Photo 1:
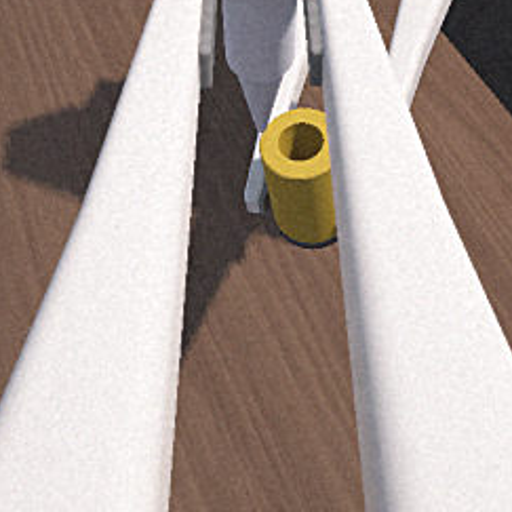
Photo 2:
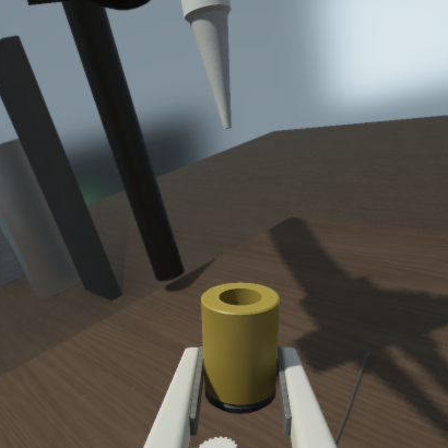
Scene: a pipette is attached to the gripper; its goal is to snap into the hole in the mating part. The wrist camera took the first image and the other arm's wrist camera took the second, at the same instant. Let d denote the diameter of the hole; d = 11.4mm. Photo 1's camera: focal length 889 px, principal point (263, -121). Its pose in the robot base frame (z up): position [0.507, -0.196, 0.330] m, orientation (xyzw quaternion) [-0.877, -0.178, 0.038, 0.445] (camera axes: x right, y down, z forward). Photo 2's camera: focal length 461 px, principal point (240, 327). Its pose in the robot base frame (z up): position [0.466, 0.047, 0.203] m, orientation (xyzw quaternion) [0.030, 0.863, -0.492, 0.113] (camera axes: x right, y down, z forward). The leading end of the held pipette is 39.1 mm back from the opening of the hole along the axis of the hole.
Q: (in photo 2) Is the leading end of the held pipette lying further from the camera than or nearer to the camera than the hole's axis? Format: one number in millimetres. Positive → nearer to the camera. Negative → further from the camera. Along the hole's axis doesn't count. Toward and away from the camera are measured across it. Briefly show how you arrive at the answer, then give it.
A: Photo 2: tip at (227, 128), hole at (240, 296)
Photo 1: tip at (261, 127), hole at (300, 141)
Let g be the gap along the axis, d the offset away from photo 2's camera, and s the offset to the right in photo 2
s ≈ -3.1 mm
In photo 2 it looks 46.1 mm out along the axis: 0.92 g + 0.39 d + 0.01 s = 46.1
In photo 1 it looks 3.9 mm out along the axis: 0.61 g - 0.73 d + 0.3 s = 3.9
Solving: g = 39.1 mm, d = 26.1 mm
Answer: -26.1
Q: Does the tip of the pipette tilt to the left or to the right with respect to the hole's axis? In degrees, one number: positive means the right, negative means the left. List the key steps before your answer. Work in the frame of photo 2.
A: Tip at (227, 128)
20 mm back along its center line: (213, 45)
If it were straight, that would be at (226, 42)
The difference has a component of 13.8 px to the left
At about 3.89 px/mm, that's 13.8 / 3.89 = 3.5 mm
Its back end leans asin(3.5 / 20) = 10° that way, so its tip points to the right
Answer: 10
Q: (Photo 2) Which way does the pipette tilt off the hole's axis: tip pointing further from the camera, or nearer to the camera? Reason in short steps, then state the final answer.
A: If it were straight, the pipette would be seen about 86° from end-on
It's seen about 94° from end-on
Its back end leans 94 - 86 = 8° further from the camera, so its tip points nearer to the camera
Answer: nearer
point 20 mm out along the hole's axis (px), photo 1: (290, 87)
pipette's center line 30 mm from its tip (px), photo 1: (260, 42)
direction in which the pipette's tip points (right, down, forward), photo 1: [0.01, 0.69, 0.73]
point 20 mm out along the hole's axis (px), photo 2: (240, 220)
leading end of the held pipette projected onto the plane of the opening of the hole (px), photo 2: (229, 264)
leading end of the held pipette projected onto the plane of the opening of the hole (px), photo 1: (286, 239)
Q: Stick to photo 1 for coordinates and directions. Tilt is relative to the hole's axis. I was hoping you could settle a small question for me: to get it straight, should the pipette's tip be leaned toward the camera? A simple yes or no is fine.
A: Yes
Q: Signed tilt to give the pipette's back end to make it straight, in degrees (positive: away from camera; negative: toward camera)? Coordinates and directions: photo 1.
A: +11°
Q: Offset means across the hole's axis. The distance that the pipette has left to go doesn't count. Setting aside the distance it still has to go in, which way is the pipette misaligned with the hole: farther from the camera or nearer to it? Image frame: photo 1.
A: Nearer
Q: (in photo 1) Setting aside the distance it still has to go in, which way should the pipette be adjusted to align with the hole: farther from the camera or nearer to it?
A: Farther
